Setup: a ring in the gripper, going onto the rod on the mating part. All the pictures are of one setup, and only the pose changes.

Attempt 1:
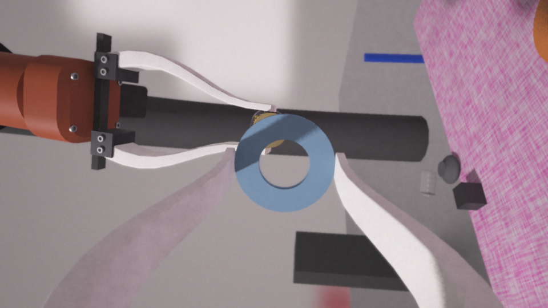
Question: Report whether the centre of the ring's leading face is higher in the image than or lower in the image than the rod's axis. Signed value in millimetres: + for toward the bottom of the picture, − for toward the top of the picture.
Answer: +15.4
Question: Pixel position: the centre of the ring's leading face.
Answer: (284, 163)
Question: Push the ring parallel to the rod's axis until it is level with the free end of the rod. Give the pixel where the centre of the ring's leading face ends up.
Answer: (280, 154)
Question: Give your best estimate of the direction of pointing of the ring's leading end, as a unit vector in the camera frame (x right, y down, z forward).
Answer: [0.05, -0.21, 0.98]

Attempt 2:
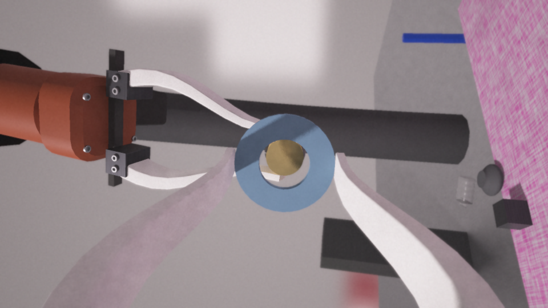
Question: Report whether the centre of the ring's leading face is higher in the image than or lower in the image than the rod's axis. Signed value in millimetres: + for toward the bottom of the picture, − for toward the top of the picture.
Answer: 0.0
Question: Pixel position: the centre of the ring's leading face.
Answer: (284, 163)
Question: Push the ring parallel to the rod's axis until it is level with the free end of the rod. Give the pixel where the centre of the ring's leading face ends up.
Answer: (284, 157)
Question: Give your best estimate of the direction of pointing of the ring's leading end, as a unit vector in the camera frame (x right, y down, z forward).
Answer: [0.05, -0.21, 0.98]

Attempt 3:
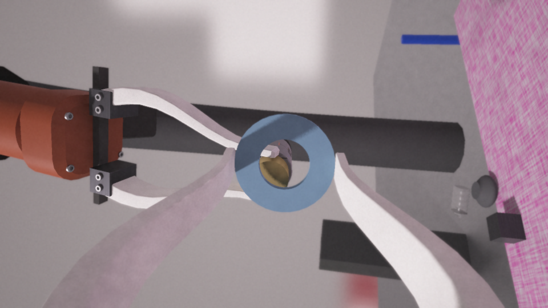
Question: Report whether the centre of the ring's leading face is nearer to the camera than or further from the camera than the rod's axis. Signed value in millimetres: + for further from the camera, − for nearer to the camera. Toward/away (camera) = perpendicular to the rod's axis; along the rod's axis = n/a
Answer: -12.6
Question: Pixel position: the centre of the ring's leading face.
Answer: (284, 163)
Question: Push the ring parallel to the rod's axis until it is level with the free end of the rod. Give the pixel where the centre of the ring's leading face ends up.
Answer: (284, 160)
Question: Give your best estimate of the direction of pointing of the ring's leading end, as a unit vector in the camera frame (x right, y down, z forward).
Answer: [0.06, -0.20, 0.98]

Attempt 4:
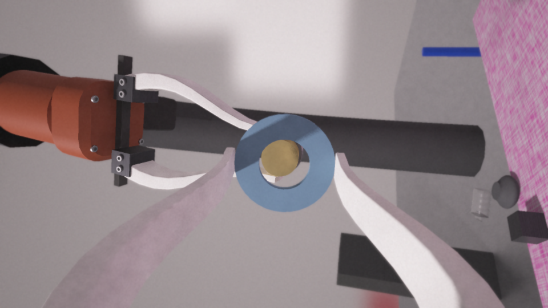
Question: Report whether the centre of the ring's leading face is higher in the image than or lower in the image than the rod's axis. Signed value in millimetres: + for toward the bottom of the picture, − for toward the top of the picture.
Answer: -0.2
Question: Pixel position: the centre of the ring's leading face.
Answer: (284, 163)
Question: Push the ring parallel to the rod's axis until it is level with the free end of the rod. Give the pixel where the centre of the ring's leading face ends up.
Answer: (286, 158)
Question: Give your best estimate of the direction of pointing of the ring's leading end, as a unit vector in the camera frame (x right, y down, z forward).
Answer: [0.05, -0.21, 0.98]
